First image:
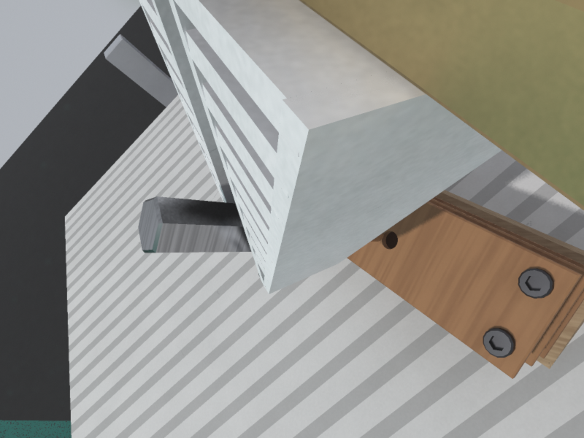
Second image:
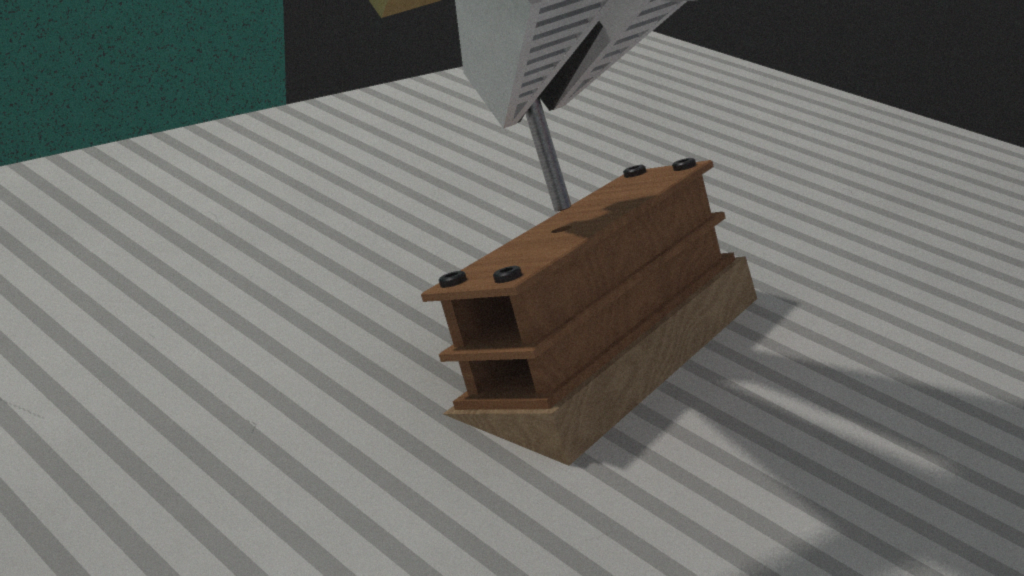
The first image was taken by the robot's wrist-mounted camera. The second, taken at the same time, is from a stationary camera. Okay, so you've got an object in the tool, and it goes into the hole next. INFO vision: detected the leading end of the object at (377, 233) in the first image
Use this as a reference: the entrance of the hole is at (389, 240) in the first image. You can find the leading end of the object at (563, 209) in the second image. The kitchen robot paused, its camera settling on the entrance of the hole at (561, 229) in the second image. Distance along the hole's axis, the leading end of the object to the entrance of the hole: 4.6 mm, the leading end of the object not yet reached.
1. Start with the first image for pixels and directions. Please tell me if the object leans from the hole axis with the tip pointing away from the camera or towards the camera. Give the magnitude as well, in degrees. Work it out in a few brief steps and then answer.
Tip at (377, 233)
50 mm back along its center line: (217, 227)
If it were straight, that would be at (224, 217)
The difference has a component of 6.8 px away from the camera
At about 2.91 px/mm, that's 6.8 / 2.91 = 2.3 mm
Its rear end leans asin(2.3 / 50) = 3° that way, so its tip points towards the camera
So: Towards, 3°
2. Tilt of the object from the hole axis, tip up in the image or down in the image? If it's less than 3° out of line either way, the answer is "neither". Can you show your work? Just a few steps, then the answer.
Tip at (377, 233)
50 mm back along its center line: (217, 227)
If it were straight, that would be at (224, 217)
The difference has a component of 11.2 px down in the image
At about 5.34 px/mm, that's 11.2 / 5.34 = 2.1 mm
Its rear end leans asin(2.1 / 50) = 2° that way, so its tip points up in the image
So: neither
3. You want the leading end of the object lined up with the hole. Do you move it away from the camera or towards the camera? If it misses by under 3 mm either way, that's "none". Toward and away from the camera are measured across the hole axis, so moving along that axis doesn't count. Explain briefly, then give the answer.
The first image: tip at (377, 233), hole at (389, 240)
The second image: tip at (563, 209), hole at (561, 229)
Let g be the gap along the axis, d the offset away from the first image's camera, and s the offset downward in the first image
s ≈ -1.4 mm
In the first image it looks 3.4 mm out along the axis: 0.53 g + 0.85 d + 0.01 s = 3.4
In the second image it looks 4.6 mm out along the axis: 0.98 g + 0.21 d + 0.05 s = 4.6
Solving: g = 4.5 mm, d = 1.2 mm
So: none
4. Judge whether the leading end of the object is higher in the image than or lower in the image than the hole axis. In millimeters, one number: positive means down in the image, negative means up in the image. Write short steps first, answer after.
Tip at (377, 233), hole at (389, 240)
Gap along the axis ≈ 4.6 mm
Pushed straight in, it lands at (386, 234)
Its miss has a component of 5.0 px up in the image
Scale that way ≈ 3.51 px/mm
Offset = 5.0 / 3.51 = 1.4 mm
So: -1.4
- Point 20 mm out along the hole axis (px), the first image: (345, 236)
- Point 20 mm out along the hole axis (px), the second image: (540, 149)
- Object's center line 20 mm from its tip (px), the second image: (539, 129)
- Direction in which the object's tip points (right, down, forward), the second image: [0.29, 0.94, 0.19]
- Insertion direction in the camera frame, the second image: [0.26, 0.94, 0.24]
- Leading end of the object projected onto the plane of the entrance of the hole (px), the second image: (567, 227)
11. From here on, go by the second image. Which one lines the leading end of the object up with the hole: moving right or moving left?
Left
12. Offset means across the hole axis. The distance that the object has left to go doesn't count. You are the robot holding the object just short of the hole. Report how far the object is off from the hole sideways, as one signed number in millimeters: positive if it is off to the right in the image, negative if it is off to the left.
+1.6 mm
